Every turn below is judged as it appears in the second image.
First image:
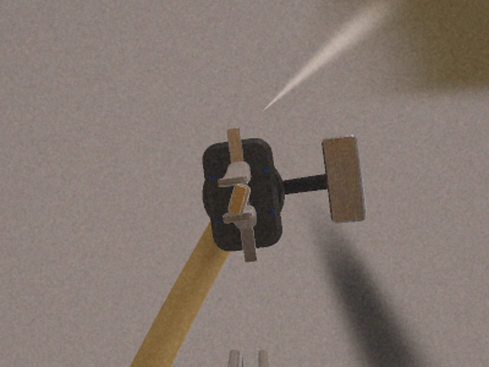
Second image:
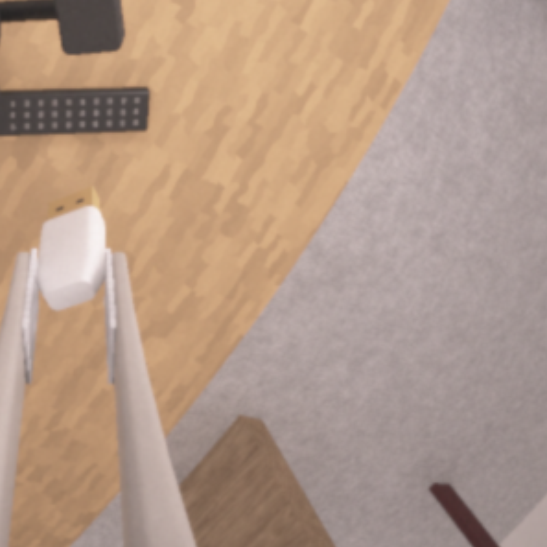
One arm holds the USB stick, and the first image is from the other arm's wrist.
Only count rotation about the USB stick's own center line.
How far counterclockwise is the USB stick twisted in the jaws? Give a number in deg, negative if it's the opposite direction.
+24
